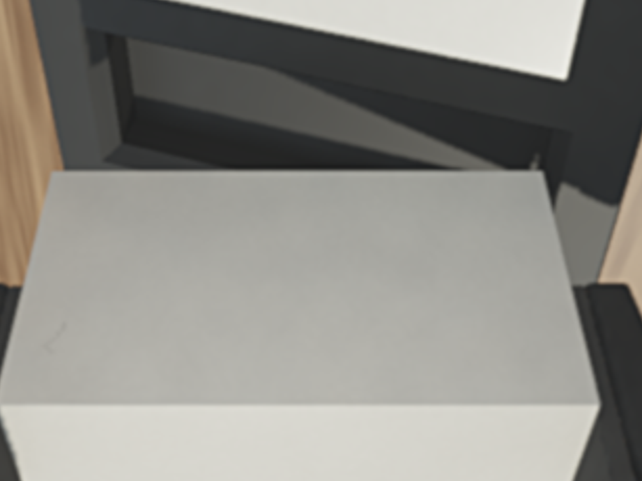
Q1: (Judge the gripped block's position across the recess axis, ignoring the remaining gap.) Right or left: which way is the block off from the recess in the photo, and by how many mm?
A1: Right, 2 mm
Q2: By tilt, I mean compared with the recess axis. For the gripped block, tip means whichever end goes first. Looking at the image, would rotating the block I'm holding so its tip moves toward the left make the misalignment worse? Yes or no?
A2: Yes
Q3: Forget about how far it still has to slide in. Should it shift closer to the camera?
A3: Yes
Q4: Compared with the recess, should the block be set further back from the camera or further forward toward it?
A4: Further forward
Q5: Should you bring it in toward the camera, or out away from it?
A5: In toward the camera
